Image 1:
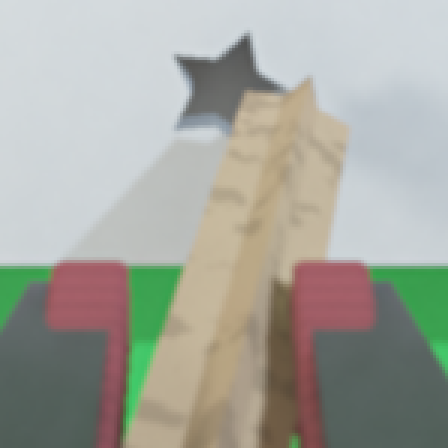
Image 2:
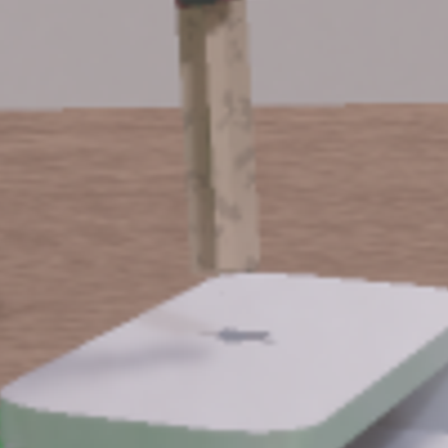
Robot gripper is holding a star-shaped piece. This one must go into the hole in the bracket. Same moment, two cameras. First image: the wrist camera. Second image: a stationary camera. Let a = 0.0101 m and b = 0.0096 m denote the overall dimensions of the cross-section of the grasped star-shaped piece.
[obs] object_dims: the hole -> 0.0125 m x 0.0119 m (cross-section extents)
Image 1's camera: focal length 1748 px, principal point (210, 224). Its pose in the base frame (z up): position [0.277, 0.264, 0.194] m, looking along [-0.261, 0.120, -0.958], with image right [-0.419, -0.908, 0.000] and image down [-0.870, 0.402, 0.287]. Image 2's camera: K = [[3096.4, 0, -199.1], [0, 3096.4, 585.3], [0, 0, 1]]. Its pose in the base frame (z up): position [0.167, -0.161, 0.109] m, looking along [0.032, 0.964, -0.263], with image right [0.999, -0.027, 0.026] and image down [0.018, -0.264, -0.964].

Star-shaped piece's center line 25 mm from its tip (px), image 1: (261, 241)
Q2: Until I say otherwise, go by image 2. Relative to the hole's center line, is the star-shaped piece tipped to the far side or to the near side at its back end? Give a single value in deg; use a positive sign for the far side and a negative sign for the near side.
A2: 10
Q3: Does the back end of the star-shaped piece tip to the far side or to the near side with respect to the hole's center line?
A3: Far side
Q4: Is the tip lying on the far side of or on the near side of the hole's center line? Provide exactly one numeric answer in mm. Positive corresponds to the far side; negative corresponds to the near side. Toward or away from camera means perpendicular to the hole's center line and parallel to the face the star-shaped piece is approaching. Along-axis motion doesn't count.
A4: -5.5
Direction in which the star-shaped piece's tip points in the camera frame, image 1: [0.14, -0.43, 0.89]
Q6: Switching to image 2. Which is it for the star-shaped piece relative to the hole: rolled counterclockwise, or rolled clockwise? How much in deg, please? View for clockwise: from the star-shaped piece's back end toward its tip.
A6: 0°
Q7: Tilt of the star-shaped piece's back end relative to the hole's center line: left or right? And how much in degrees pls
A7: Left, 7°
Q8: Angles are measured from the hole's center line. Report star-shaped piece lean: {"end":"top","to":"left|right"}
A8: {"end":"top","to":"left"}
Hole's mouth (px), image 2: (239, 336)
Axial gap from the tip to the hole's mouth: 9.9 mm
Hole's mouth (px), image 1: (227, 92)
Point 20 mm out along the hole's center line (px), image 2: (248, 197)
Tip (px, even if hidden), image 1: (292, 122)
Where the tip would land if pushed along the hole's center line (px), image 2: (224, 342)
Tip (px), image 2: (228, 273)
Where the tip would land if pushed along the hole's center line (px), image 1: (288, 99)
